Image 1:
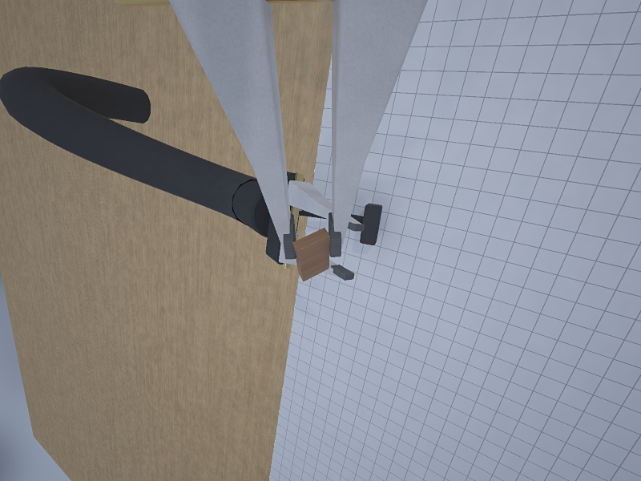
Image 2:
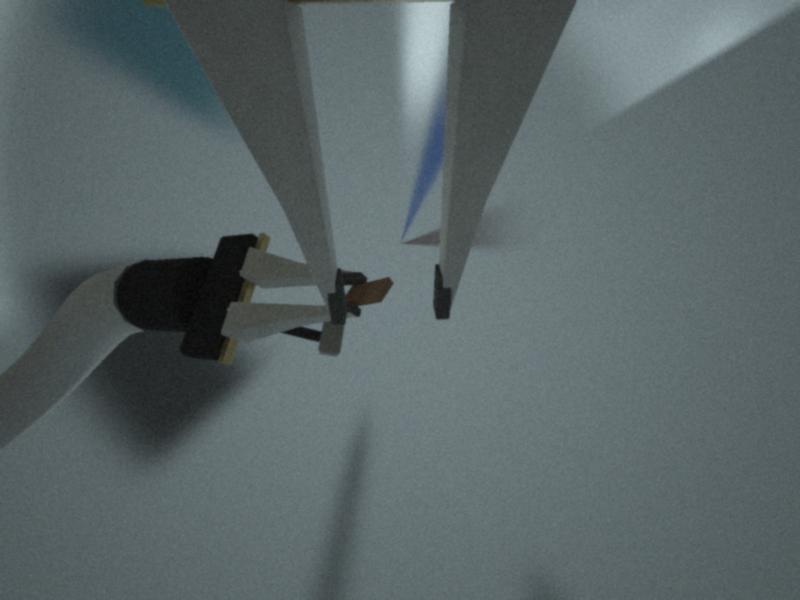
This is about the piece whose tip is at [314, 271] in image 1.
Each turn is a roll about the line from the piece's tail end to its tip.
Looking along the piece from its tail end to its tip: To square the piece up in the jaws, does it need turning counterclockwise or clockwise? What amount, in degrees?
clockwise, 26 degrees
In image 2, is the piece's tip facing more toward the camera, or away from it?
toward
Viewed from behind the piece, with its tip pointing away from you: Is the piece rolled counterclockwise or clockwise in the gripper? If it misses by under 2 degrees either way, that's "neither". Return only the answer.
counterclockwise
